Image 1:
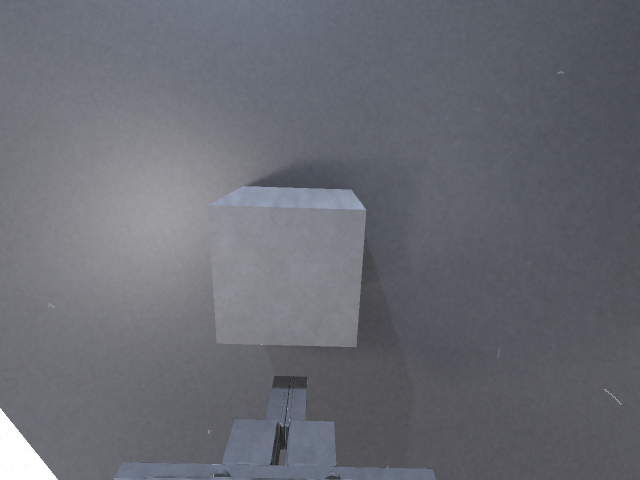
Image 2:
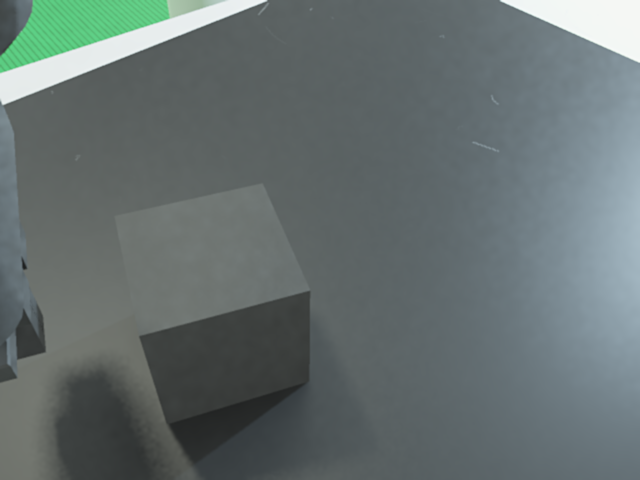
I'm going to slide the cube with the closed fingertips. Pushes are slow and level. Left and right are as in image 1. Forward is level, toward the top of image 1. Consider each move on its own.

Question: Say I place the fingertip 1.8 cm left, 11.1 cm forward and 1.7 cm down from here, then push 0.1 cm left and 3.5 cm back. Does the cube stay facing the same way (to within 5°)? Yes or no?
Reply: No

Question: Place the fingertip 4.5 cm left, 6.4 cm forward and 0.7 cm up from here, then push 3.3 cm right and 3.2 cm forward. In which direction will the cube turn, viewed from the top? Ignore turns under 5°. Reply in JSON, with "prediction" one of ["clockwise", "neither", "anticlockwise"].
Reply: {"prediction": "clockwise"}

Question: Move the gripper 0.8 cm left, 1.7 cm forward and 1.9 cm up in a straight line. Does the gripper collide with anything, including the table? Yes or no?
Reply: No

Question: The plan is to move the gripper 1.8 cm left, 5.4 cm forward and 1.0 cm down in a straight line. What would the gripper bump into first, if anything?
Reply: The cube

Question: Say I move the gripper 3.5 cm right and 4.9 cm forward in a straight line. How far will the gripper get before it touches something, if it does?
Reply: About 3.6 cm

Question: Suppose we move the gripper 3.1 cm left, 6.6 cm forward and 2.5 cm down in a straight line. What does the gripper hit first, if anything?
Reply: The cube
